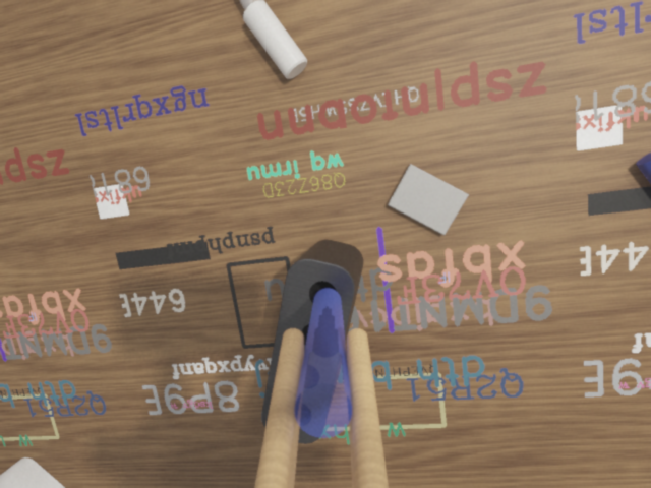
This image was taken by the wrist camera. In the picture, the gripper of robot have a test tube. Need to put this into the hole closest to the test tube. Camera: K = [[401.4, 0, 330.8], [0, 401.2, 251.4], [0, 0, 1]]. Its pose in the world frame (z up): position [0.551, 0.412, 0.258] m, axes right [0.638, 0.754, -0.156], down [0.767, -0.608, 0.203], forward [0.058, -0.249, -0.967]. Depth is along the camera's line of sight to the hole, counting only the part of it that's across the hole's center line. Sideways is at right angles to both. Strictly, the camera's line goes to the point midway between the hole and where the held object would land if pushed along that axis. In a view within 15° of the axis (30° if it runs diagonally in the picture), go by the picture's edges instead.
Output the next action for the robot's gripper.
Swing the test tube's back end 5.6° left and 8.7° farther from the camera, pivoting on its leading end. Move the test tube 3.6 mm left and 0.6 mm closer to the camera. Then push it straight in.
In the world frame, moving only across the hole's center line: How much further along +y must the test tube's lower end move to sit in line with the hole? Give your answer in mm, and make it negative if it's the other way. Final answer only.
-0.8
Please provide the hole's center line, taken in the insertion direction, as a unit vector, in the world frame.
[0.00, 0.00, -1.00]
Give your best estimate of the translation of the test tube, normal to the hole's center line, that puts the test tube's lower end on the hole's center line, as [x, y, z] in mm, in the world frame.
[-3.6, -0.8, 0.0]
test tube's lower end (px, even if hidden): (327, 301)
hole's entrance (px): (323, 294)
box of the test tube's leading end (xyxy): [315, 289, 339, 312]
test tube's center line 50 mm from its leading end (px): (326, 331)
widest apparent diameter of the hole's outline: 29 px
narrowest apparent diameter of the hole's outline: 27 px
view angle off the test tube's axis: 13.8°
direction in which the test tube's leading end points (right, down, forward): [0.00, -0.12, 0.99]
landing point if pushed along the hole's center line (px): (328, 298)
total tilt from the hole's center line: 10.3°
